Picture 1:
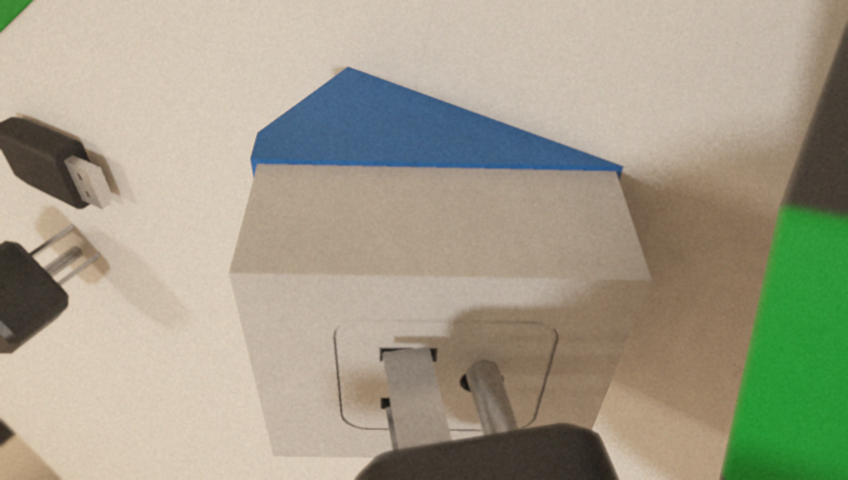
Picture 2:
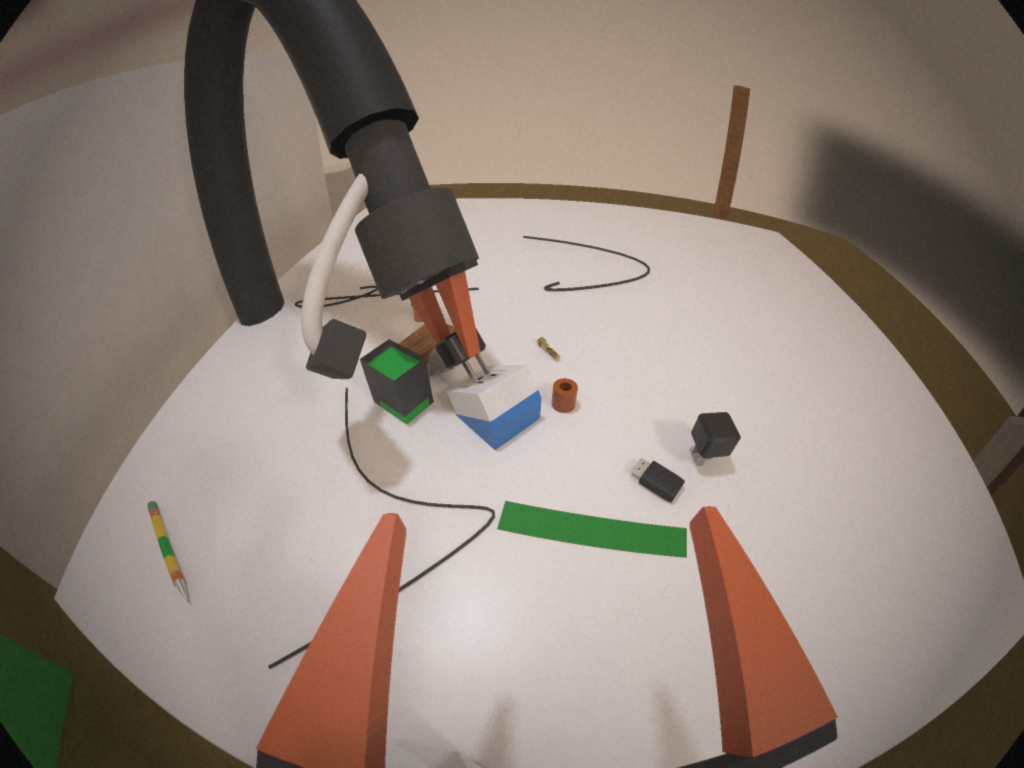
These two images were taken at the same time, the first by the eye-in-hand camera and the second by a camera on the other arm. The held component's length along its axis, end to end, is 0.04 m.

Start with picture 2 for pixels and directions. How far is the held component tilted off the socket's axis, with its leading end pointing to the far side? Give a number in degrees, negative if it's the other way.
-8
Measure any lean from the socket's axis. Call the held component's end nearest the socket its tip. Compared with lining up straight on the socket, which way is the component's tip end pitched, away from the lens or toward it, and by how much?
Toward the lens, 8°
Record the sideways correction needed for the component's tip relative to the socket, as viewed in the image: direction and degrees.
Left, 7°
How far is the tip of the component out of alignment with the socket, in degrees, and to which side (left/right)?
7 degrees, right
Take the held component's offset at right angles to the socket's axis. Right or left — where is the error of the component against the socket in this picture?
Left
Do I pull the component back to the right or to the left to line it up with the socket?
right
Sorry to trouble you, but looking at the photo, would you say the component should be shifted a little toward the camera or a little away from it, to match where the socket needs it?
away
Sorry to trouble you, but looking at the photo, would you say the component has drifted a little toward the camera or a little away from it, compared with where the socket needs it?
toward
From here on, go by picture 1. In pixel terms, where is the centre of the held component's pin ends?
(441, 374)
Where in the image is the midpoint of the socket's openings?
(442, 380)
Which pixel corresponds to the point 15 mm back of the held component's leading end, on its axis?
(465, 469)
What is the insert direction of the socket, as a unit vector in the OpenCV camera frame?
[0.00, -0.70, 0.71]
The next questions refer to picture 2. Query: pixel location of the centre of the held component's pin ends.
(479, 379)
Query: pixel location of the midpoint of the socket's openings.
(483, 378)
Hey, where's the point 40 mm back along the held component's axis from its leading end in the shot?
(452, 334)
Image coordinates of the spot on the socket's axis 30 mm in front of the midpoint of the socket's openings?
(468, 343)
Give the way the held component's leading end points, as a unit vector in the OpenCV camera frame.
[0.49, 0.86, 0.16]
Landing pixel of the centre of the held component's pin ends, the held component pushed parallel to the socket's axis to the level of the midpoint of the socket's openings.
(479, 380)
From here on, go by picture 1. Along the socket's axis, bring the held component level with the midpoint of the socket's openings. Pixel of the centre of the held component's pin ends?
(441, 365)
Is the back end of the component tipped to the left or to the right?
right
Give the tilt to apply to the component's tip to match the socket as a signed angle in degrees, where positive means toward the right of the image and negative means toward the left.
+10°
